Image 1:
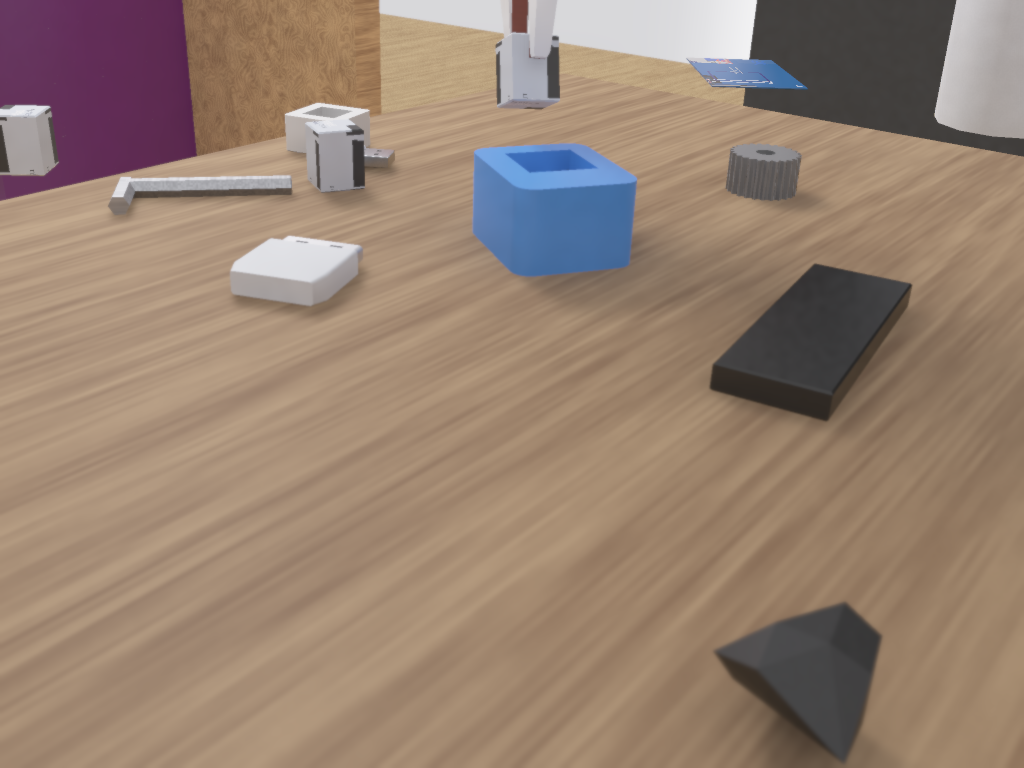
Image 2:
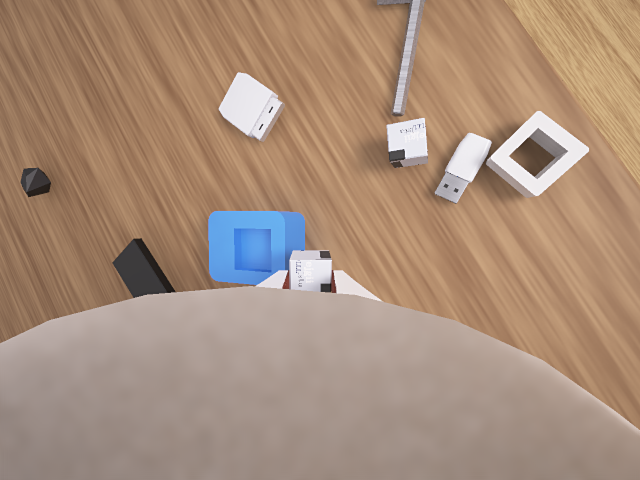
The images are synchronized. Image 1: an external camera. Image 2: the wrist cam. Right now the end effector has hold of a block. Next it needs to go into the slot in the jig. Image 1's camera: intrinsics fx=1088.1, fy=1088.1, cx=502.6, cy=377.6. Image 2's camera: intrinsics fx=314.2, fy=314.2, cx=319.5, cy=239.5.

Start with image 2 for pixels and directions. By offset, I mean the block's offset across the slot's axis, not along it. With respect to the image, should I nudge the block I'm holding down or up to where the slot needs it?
up

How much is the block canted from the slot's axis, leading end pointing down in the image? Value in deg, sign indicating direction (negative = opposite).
-10

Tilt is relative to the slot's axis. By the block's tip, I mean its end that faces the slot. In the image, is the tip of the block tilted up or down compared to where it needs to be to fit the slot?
up

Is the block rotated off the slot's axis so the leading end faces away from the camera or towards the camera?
away

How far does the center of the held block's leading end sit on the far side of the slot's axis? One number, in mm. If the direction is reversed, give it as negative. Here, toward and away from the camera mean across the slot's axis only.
-35.3

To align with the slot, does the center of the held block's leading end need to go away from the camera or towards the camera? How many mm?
35.3 mm away
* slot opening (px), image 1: x=550, y=160
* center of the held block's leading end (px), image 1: x=528, y=105
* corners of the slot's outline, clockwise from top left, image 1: x=504, y=153, x=570, y=149, x=598, y=168, x=529, y=172
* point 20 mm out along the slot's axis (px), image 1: x=554, y=98
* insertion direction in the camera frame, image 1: [-0.03, 0.89, 0.45]
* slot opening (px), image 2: x=252, y=249
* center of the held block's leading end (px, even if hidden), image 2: x=310, y=267
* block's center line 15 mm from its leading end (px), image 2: x=310, y=275
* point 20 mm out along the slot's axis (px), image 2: x=230, y=253
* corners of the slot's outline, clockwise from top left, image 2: x=234, y=228, x=271, y=229, x=271, y=272, x=234, y=269
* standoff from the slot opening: 9.3 mm
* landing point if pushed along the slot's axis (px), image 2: x=317, y=265
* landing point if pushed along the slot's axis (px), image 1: x=526, y=131
